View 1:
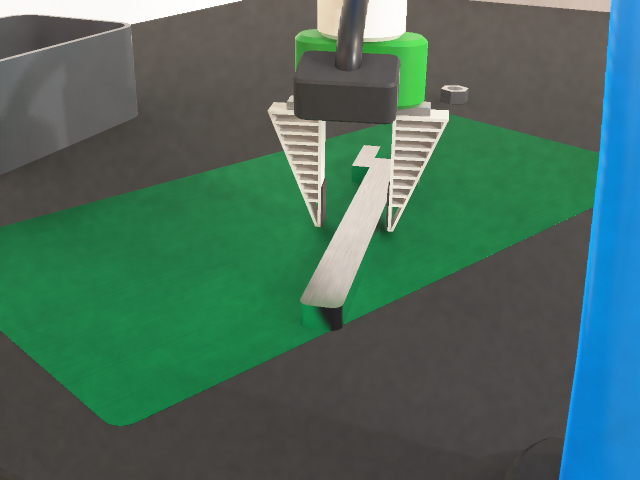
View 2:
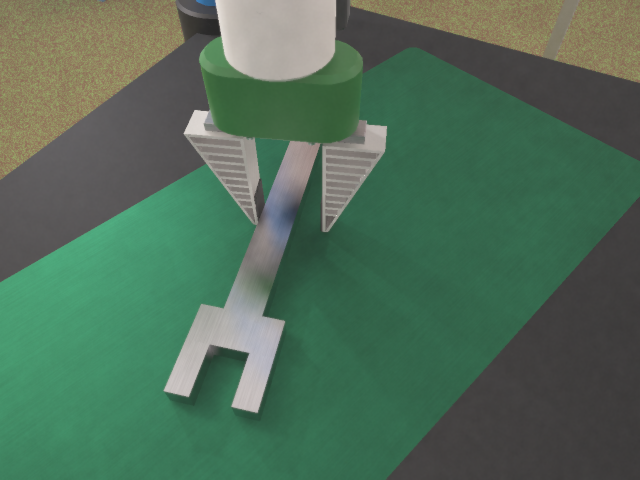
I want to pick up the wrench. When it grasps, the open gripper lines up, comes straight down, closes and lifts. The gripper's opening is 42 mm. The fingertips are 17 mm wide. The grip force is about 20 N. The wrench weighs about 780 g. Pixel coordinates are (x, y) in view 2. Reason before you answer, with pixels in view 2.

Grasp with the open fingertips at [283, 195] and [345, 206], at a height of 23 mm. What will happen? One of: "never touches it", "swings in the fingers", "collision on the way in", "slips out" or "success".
Way in: clear.
Between the pads: nothing. They close 9 mm short of it.
Answer: never touches it
